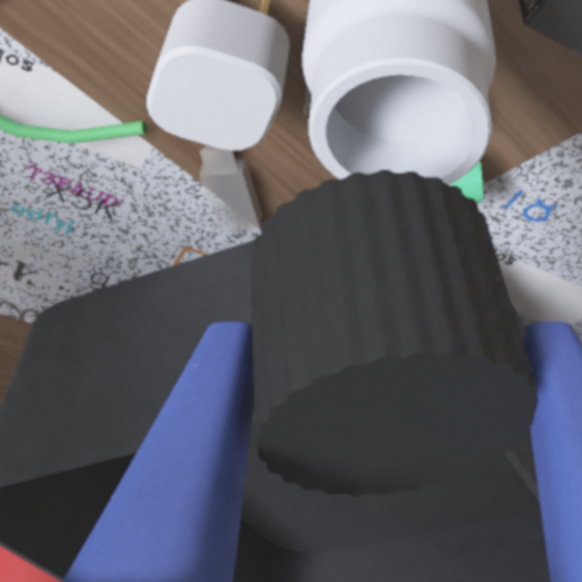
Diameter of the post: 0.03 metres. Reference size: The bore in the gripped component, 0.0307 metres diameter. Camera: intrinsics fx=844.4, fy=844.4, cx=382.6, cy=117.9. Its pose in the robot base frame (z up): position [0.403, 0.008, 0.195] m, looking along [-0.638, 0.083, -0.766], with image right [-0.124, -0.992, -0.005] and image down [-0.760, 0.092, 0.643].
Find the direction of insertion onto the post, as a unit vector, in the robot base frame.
[0.00, 0.00, -1.00]
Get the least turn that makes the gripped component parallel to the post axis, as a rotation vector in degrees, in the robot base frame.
[-8, 4, 0]
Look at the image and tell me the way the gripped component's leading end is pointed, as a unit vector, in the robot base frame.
[0.07, 0.14, -0.99]
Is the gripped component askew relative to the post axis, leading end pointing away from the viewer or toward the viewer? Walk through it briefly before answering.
Leading end at (371, 253)
20 mm back along its center line: (390, 371)
If it were straight, that would be at (368, 368)
The difference has a component of 4.3 px away from the viewer
At about 4.3 px/mm, that's 4.3 / 4.3 = 1.0 mm
Its back end leans asin(1.0 / 20) = 3° that way, so its leading end points toward the viewer
Final answer: toward
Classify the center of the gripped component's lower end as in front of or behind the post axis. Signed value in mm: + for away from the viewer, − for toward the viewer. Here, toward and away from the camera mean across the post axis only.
6.5
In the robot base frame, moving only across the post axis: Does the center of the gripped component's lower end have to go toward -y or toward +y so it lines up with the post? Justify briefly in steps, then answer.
Move to the right ≈ 4.5 mm, along [-0.12, -0.99, 0.00]
Move away from the viewer ≈ -6.5 mm, along [-0.99, 0.12, 0.00]
y: 4.5 × -0.99 + -6.5 × 0.12 = -5.2 mm
Final answer: -y
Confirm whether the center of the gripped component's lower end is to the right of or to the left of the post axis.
left
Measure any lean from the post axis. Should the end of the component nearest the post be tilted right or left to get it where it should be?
right
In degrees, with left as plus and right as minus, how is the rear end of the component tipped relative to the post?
-8°
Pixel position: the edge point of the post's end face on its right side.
(487, 134)
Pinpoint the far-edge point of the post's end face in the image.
(399, 196)
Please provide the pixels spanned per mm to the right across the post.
6.1
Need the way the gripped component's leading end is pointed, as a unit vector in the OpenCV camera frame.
[-0.14, -0.67, 0.73]
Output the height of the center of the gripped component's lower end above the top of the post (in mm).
19.9
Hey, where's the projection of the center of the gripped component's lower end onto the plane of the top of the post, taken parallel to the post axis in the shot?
(373, 163)
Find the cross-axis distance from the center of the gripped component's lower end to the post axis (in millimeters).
7.9
